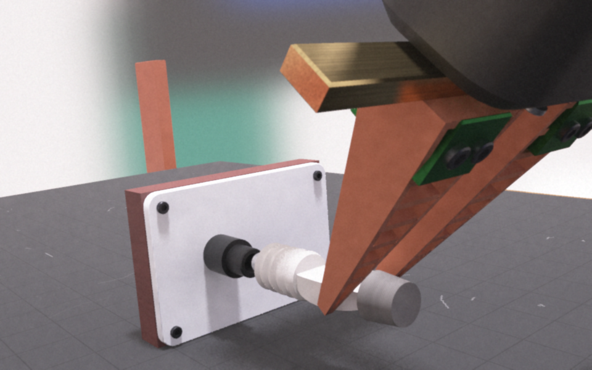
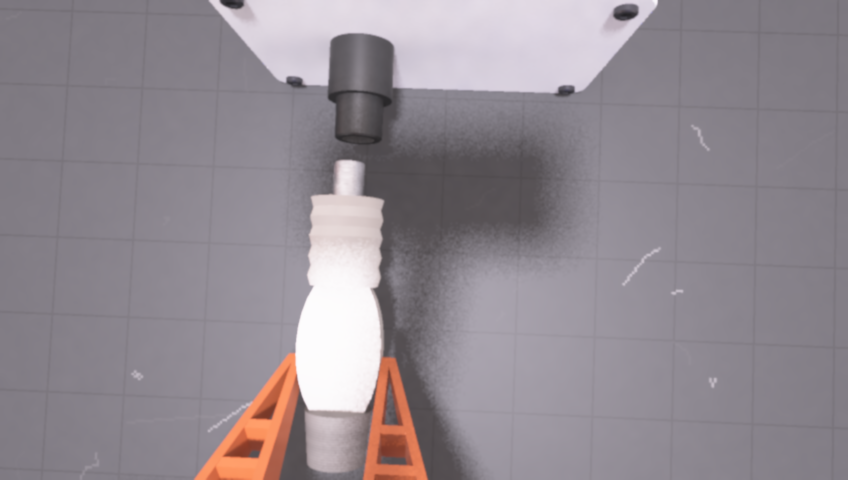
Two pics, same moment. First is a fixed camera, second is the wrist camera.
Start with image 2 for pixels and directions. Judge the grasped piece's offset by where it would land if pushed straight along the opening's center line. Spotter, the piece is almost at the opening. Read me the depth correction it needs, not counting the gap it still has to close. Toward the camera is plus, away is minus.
-1.7 mm
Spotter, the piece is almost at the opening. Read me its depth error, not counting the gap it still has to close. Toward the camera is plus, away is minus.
+1.7 mm
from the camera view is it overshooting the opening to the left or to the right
to the left
